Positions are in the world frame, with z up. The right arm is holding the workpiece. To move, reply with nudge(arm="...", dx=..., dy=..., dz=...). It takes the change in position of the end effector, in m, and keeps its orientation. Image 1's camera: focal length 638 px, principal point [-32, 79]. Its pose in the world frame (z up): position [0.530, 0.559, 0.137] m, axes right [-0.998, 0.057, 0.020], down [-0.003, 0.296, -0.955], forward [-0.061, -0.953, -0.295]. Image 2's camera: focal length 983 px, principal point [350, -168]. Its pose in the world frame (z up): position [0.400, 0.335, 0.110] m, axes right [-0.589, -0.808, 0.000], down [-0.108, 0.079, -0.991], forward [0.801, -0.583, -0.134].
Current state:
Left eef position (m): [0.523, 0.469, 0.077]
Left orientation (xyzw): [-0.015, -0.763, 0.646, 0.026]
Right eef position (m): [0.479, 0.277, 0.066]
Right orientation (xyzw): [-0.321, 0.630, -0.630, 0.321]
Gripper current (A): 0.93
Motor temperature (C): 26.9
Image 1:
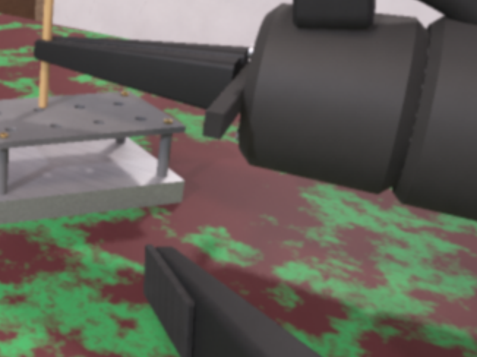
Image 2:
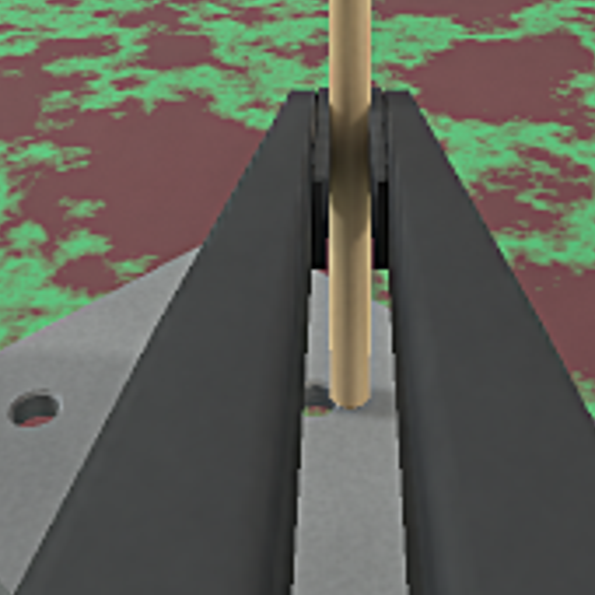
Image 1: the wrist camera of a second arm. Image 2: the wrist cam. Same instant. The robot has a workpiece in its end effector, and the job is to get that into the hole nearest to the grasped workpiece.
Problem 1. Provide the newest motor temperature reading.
26.9 C

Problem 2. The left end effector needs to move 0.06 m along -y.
nudge(arm="left", dx=0.000, dy=-0.060, dz=0.000)
